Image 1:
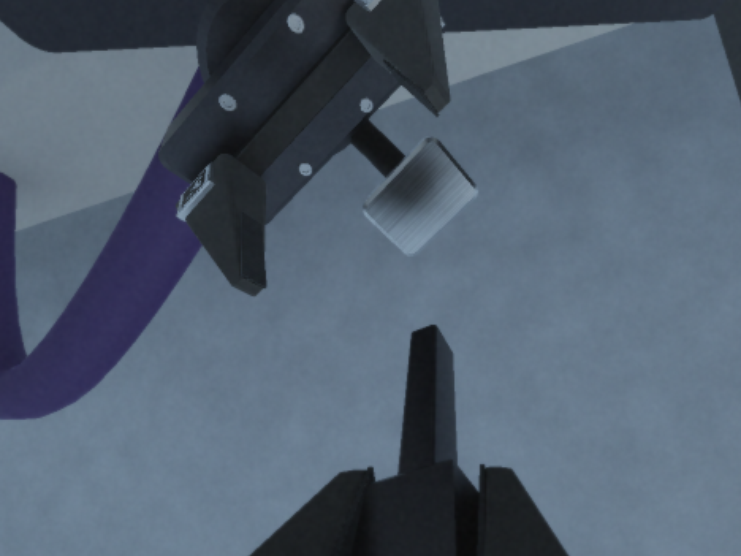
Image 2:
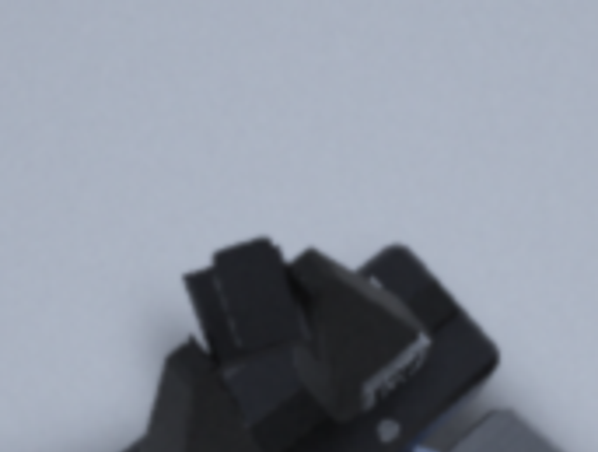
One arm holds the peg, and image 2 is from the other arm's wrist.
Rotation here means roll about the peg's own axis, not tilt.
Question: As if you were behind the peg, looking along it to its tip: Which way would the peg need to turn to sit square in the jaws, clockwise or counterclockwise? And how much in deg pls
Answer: clockwise, 19.3°
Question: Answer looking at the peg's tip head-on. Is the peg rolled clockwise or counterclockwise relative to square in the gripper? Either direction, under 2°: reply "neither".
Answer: clockwise
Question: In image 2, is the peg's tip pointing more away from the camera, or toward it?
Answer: toward
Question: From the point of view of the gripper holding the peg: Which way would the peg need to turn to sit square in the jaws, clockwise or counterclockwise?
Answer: clockwise
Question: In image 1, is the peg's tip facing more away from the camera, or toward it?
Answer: away
